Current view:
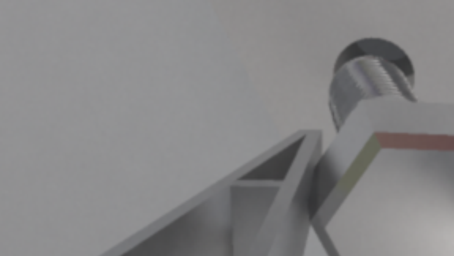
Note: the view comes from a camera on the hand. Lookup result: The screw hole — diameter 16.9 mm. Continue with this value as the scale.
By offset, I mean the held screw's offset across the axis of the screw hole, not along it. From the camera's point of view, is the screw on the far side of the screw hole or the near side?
The near side
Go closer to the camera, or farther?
Farther.
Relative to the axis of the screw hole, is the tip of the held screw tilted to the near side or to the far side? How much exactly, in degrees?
far side, 9°
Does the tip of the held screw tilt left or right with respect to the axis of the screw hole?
left
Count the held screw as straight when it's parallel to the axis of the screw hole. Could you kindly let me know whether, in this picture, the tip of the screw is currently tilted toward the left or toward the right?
The tip is tilted toward the left.
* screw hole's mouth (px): (373, 76)
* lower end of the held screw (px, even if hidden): (367, 94)
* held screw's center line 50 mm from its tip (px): (408, 193)
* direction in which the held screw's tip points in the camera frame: [-0.16, -0.29, 0.94]
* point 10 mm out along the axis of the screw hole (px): (369, 95)
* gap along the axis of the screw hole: 12 mm
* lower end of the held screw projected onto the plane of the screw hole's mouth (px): (373, 72)
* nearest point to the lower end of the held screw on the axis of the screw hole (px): (368, 98)
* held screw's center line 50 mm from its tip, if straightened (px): (332, 228)
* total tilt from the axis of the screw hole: 14°
